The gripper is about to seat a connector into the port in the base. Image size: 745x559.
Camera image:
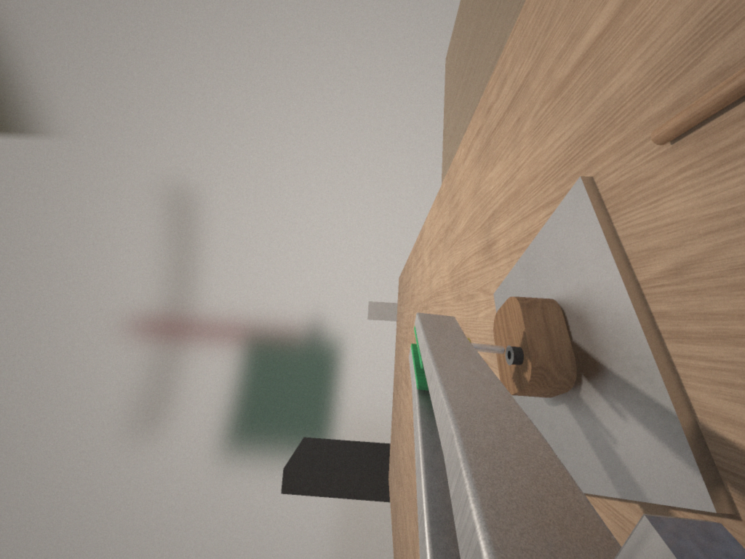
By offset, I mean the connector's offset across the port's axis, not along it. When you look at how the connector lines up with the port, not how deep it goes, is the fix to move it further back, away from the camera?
No

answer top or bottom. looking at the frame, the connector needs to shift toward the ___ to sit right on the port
bottom
